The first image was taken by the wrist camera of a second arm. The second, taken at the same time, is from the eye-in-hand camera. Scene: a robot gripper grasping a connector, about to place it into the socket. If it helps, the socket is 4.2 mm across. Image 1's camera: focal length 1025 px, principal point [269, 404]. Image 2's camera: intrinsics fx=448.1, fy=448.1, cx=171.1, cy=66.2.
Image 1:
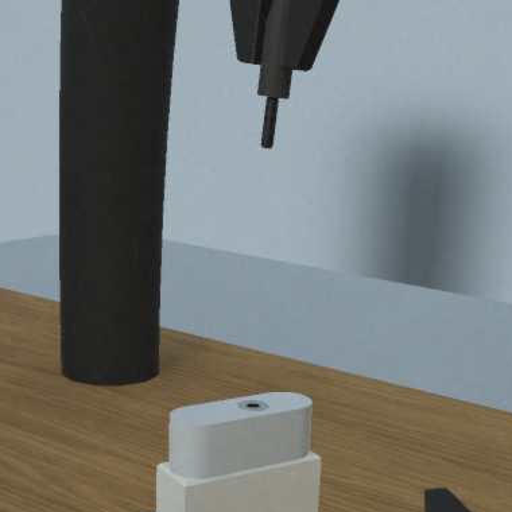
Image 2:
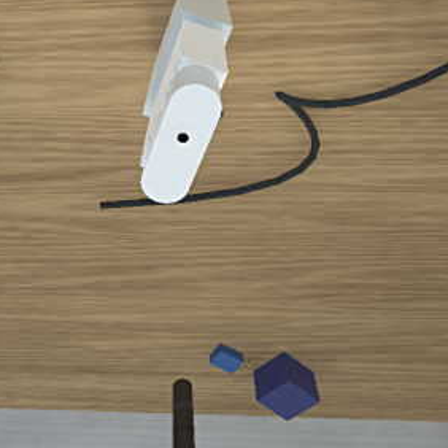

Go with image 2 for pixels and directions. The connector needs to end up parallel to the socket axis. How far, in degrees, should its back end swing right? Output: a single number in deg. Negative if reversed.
-3
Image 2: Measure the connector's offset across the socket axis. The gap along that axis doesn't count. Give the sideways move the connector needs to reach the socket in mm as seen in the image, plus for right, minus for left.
-2.7 mm
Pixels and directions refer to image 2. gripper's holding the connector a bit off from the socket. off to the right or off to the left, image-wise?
to the right
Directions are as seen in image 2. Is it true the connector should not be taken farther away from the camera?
Yes
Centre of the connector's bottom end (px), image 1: [266, 148]
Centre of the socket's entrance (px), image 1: [253, 405]
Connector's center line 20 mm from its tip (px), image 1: [275, 74]
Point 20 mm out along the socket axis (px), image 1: [255, 343]
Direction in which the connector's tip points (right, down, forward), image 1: [-0.13, 0.94, 0.31]
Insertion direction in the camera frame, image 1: [-0.05, 0.94, 0.33]
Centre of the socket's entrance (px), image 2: [182, 137]
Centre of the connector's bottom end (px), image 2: [182, 383]
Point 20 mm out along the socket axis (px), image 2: [180, 173]
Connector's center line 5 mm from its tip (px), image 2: [183, 413]
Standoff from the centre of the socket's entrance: 78.7 mm
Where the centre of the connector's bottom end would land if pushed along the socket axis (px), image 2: [190, 143]
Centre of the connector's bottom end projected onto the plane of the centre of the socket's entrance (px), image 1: [255, 409]
